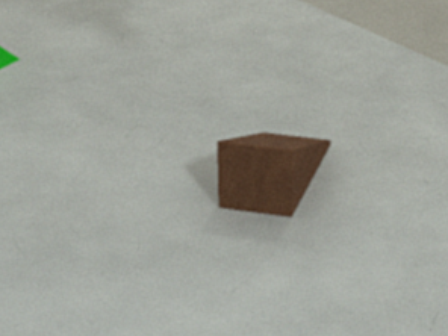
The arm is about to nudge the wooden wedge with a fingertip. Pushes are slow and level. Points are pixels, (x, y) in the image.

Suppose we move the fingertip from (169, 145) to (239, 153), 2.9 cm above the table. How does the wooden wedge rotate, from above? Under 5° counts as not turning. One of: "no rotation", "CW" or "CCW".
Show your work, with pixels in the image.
In the image, it goes mostly right.
The center of mass is at (270, 163). Projected to the push's height, it's at (270, 142).
The push's line passes below the center of mass.
Pushing right, below the center of mass, turns it counterclockwise.
Answer: CCW
